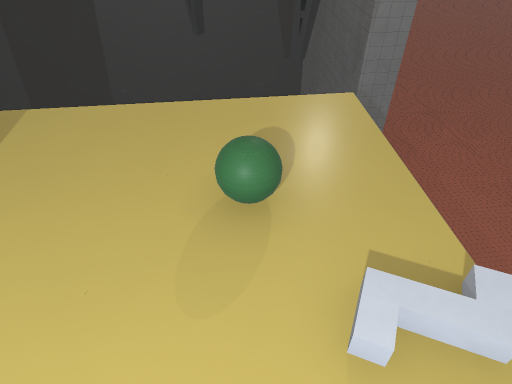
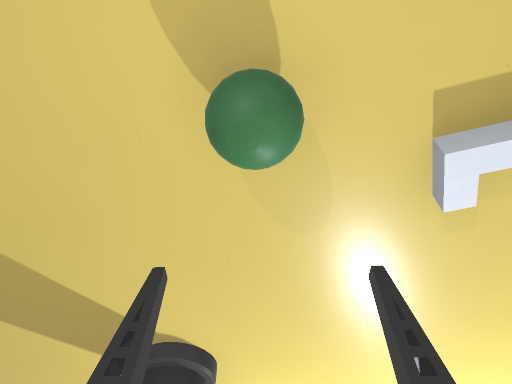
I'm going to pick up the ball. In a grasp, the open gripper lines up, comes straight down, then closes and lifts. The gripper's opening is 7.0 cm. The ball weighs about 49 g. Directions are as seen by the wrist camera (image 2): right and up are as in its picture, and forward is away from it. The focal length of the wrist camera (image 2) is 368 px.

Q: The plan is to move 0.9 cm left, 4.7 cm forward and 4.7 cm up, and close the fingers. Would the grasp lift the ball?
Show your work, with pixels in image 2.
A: Open fingertips: (172, 151) and (320, 148)
Their height above the table: 6.1 cm
Way in: clear.
Between the pads: nothing. They close 0.7 cm short of it.
Answer: No.
